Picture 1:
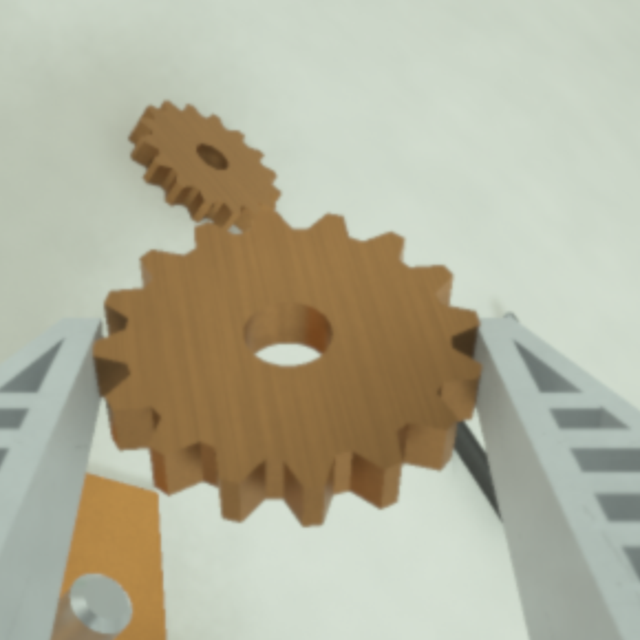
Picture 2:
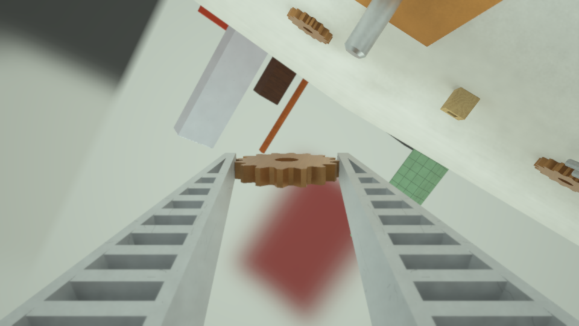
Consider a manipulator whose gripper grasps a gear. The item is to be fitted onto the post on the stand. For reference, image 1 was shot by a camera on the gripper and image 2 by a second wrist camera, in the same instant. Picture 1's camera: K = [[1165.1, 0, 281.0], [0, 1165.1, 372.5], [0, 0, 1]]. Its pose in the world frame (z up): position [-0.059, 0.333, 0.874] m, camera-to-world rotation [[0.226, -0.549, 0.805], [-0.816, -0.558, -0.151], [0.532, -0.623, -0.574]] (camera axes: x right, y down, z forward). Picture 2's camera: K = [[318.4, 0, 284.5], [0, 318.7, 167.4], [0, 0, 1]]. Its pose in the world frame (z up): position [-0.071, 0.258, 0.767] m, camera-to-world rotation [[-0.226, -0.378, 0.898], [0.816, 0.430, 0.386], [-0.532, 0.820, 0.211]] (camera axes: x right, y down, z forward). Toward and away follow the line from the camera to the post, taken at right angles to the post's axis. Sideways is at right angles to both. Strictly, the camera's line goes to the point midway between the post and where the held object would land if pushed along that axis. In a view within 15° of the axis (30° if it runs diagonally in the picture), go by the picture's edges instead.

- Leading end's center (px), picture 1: (287, 374)
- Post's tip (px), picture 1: (105, 597)
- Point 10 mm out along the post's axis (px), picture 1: (137, 561)
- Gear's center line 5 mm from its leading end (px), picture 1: (288, 345)
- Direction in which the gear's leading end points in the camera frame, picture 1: [0.00, 0.69, 0.73]
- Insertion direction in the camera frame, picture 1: [-0.53, 0.62, 0.57]
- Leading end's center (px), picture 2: (286, 159)
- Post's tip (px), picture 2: (352, 53)
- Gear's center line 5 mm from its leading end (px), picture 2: (286, 170)
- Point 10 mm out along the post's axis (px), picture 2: (338, 75)
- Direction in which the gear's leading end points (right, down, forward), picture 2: [0.00, -0.98, -0.18]
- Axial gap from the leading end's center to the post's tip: 51 mm
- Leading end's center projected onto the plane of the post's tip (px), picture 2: (354, 55)
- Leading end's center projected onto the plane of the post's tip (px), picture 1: (101, 591)
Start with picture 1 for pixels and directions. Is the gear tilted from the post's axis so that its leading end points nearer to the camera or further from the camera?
Further
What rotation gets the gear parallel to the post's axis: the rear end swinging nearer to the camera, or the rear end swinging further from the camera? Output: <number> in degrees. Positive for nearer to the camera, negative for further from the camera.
-20
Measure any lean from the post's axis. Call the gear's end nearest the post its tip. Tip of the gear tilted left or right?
Right
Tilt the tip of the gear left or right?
Left
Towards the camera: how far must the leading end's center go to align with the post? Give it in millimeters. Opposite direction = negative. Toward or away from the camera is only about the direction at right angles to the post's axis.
0
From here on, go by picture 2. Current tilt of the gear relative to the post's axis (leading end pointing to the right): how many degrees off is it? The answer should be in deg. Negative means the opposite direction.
-32
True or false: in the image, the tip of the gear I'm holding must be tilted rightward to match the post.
True
